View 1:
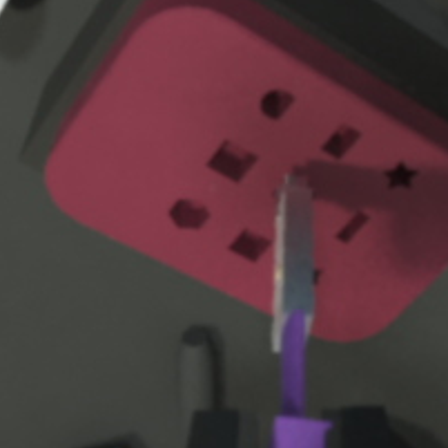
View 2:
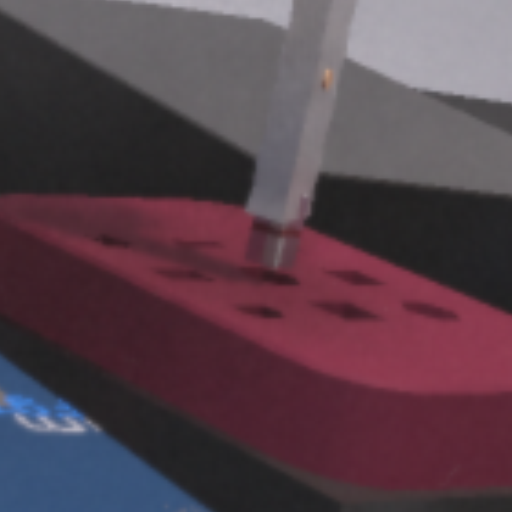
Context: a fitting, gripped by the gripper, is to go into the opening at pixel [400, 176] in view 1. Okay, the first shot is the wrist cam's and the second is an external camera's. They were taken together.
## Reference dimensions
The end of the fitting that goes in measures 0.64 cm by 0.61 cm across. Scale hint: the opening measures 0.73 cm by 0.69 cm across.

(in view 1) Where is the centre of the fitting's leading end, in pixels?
[294, 184]
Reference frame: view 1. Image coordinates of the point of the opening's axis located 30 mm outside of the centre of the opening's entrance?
[418, 286]
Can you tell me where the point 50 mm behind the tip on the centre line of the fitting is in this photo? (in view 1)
[292, 392]
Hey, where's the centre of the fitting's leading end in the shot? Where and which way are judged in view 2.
[266, 262]
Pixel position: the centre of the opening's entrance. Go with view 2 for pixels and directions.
[112, 241]
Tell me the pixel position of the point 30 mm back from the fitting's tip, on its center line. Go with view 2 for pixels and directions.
[318, 32]
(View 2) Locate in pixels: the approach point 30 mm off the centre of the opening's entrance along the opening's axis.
[157, 14]
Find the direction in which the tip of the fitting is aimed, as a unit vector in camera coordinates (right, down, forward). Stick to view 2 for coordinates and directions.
[-0.20, 0.97, 0.12]
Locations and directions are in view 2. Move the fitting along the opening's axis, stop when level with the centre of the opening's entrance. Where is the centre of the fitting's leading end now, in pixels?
[262, 282]
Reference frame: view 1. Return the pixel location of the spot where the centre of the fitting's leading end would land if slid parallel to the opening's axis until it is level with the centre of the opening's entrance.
[293, 176]
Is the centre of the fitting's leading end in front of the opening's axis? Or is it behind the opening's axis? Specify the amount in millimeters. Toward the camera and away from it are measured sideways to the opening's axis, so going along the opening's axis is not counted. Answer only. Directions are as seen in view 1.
In front, 2 mm
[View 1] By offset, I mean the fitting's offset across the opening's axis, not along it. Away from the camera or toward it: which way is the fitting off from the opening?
toward
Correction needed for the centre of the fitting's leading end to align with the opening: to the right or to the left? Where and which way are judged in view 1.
Right
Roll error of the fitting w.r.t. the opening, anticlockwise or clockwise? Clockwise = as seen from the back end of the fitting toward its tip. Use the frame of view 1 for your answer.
Anticlockwise
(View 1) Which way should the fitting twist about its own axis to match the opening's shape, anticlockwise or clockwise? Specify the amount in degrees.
Clockwise, 25 degrees
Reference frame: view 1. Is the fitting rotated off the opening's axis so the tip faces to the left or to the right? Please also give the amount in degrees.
Right, 1 degree
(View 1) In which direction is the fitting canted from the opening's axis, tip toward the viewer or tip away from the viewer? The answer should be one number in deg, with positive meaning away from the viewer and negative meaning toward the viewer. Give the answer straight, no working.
1
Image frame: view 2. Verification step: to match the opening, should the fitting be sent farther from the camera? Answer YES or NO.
YES
